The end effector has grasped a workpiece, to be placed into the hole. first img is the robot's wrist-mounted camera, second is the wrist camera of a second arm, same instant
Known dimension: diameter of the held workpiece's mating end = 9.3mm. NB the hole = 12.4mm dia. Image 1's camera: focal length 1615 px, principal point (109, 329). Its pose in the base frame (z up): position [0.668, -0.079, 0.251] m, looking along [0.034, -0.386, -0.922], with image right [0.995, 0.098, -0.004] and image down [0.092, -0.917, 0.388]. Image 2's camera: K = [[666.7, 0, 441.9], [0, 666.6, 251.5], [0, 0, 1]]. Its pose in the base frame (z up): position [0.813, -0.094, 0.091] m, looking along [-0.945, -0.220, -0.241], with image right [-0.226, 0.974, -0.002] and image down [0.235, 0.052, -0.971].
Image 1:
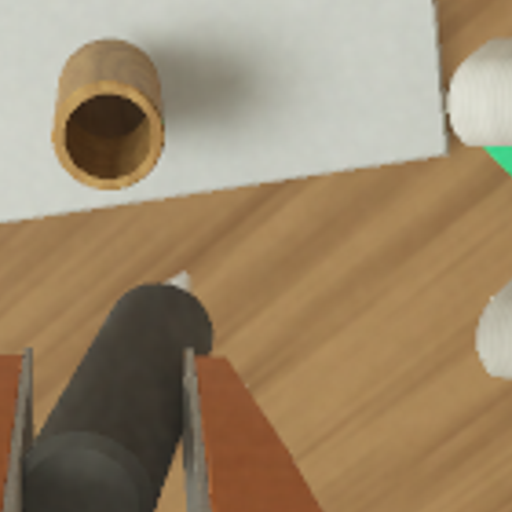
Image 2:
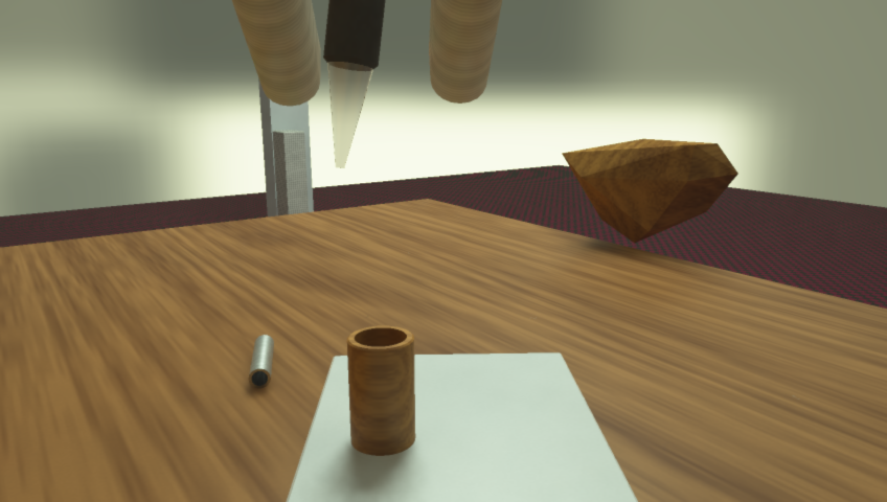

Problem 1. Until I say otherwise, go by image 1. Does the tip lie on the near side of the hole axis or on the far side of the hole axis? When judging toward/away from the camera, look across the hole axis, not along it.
Far side
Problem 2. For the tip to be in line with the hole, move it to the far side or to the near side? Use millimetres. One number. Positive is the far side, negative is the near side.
-6
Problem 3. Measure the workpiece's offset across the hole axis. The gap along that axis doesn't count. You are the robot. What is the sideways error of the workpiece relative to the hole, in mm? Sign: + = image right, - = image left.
+9 mm
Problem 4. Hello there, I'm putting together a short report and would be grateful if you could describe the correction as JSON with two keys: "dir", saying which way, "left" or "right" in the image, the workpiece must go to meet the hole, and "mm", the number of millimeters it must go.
{"dir": "left", "mm": 9}
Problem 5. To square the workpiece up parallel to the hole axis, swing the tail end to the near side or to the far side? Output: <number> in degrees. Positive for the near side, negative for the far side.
-6
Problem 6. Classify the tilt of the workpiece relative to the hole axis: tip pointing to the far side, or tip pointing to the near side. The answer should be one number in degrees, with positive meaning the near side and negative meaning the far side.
-6
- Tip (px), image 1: (184, 280)
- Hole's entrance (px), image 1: (108, 137)
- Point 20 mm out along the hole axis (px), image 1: (107, 180)
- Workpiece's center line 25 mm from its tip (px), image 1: (155, 343)
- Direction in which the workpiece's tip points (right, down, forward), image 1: [0.16, -0.29, 0.94]
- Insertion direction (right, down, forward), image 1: [0.00, -0.39, 0.92]
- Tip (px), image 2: (339, 168)
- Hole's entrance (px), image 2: (380, 336)
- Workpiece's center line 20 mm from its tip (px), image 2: (350, 70)
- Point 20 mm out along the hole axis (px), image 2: (378, 254)
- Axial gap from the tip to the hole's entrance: 41 mm
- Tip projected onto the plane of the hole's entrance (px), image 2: (347, 350)
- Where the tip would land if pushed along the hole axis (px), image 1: (173, 176)
